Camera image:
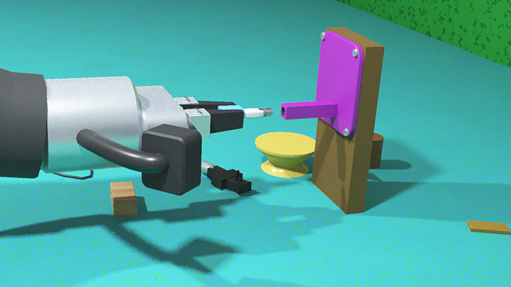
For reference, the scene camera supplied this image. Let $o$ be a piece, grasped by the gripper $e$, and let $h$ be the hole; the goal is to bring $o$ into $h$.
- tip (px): [271, 112]
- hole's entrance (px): [283, 111]
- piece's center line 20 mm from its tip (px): [249, 113]
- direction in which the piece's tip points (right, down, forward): [0.93, -0.07, 0.36]
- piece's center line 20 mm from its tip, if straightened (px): [249, 113]
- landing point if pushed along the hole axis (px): [283, 111]
